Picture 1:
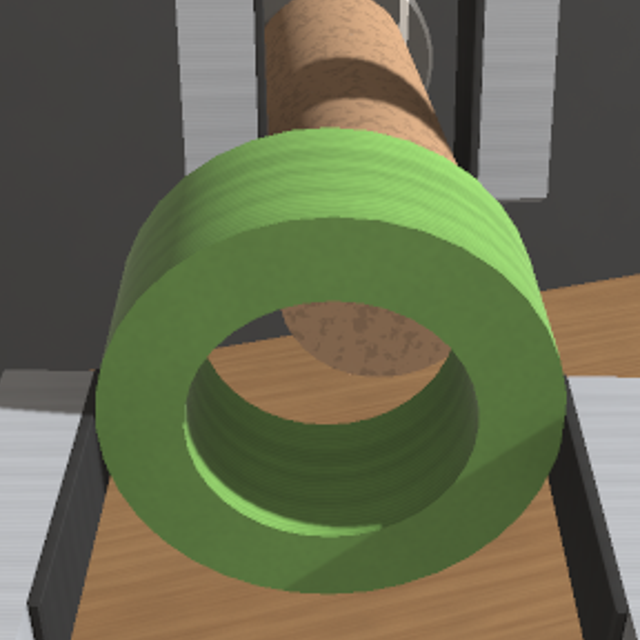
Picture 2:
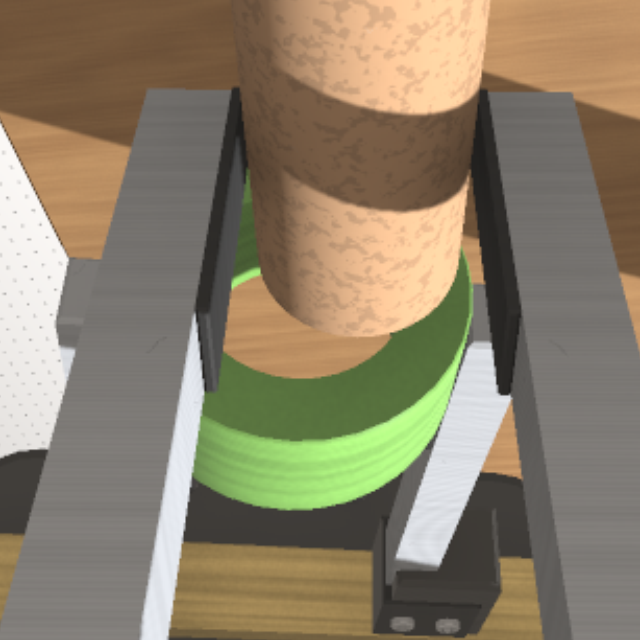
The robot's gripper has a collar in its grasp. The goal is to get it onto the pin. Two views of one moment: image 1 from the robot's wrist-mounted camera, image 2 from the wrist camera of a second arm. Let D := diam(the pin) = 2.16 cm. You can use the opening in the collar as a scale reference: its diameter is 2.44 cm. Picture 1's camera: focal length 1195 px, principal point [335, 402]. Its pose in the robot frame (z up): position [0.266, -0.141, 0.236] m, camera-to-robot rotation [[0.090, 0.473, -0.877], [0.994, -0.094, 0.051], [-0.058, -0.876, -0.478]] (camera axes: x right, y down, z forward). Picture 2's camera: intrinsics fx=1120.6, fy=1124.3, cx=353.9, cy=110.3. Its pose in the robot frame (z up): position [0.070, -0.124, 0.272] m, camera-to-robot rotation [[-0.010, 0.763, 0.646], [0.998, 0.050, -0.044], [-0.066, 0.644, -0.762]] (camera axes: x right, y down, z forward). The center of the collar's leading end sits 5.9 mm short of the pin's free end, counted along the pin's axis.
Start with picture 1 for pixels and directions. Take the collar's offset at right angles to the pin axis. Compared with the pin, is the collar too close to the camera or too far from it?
Too close
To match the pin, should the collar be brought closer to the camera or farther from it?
Farther
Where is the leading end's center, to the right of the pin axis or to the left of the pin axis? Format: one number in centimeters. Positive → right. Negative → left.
-0.63
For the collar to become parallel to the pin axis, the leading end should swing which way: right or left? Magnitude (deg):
left, 4°
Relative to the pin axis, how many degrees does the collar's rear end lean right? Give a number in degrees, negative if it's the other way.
-4
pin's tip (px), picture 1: [388, 286]
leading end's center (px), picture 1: [328, 321]
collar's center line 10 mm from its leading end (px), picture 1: [330, 382]
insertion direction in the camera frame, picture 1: [-0.10, -0.58, 0.81]
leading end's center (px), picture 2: [300, 279]
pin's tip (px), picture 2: [358, 249]
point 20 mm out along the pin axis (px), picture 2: [357, 346]
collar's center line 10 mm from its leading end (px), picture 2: [297, 326]
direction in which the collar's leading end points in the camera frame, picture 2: [0.08, -0.66, -0.74]
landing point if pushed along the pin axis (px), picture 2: [298, 248]
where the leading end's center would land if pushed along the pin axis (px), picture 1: [322, 289]
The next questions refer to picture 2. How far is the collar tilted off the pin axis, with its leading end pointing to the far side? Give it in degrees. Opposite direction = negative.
-1
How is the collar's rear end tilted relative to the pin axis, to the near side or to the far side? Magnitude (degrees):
far side, 1°
